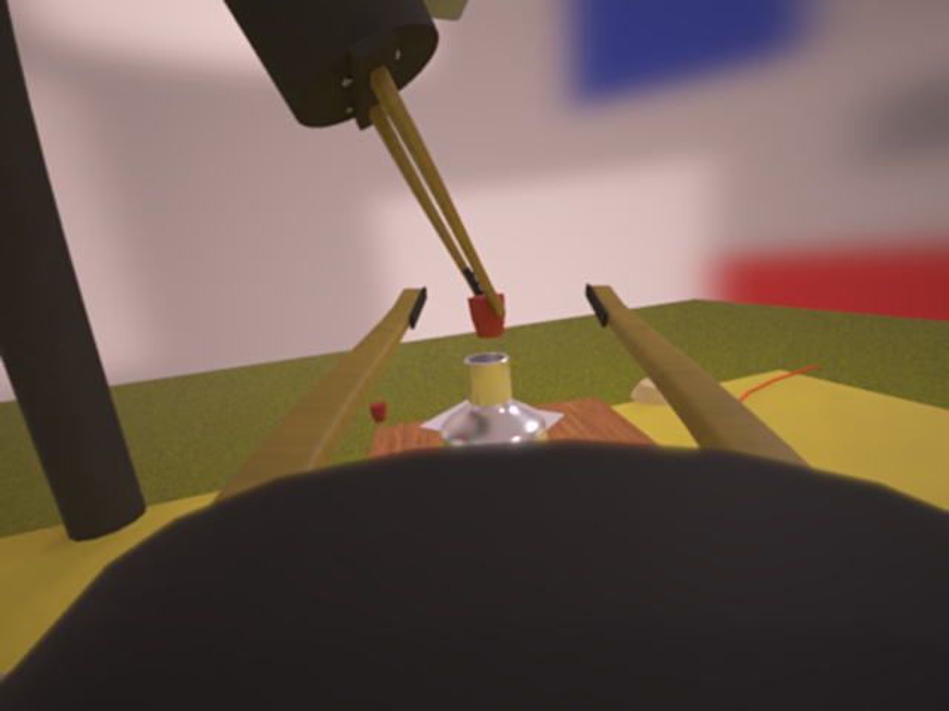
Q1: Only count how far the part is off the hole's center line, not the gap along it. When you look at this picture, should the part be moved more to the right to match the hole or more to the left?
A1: left
